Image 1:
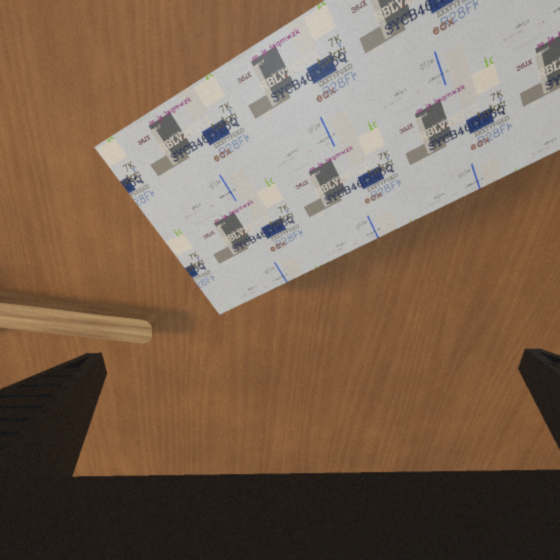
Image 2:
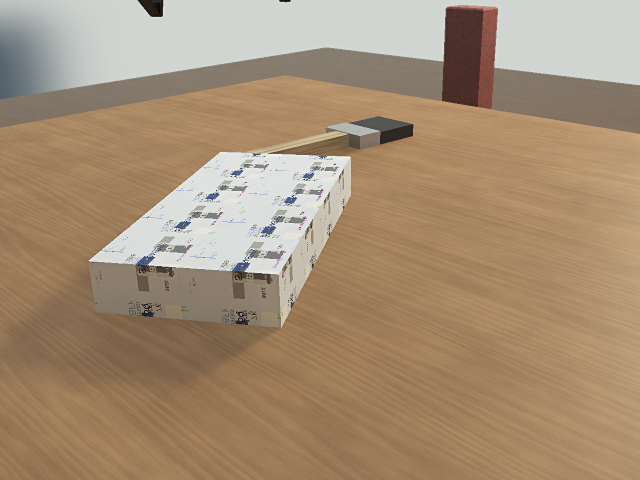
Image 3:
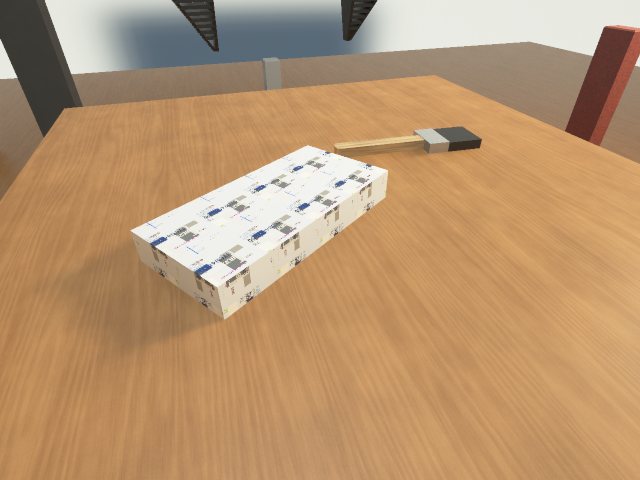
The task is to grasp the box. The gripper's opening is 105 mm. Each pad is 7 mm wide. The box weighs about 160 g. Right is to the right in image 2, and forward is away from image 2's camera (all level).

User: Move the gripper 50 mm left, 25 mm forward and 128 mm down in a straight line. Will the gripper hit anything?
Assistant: Yes
